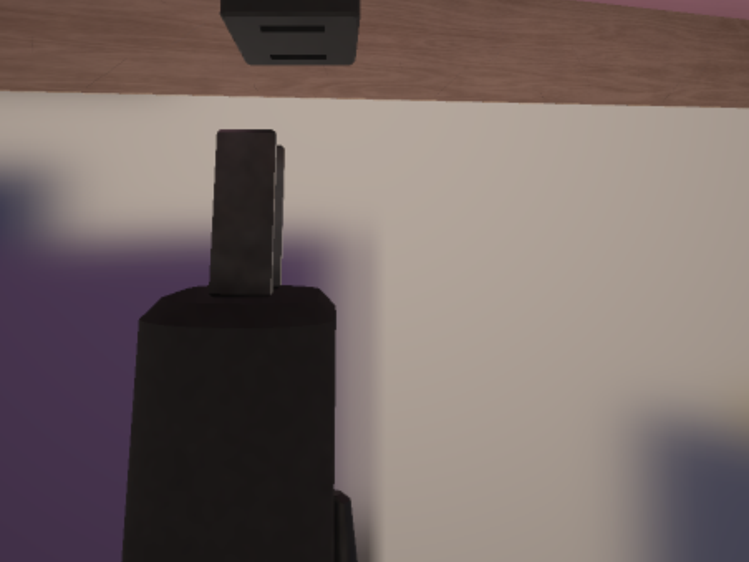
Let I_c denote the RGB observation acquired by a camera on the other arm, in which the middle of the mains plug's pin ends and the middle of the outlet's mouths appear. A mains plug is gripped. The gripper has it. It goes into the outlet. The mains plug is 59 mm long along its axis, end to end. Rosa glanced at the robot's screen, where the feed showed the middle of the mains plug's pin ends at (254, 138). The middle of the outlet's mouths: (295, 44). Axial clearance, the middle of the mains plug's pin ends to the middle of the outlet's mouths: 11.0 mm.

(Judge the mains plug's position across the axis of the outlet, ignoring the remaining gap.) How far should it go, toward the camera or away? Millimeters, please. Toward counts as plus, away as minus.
+1.6 mm

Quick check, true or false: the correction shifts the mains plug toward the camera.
True

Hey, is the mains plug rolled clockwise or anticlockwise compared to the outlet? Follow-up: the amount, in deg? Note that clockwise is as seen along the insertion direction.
0°
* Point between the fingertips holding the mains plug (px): (235, 538)
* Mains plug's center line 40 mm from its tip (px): (239, 522)
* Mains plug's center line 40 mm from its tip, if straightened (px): (244, 520)
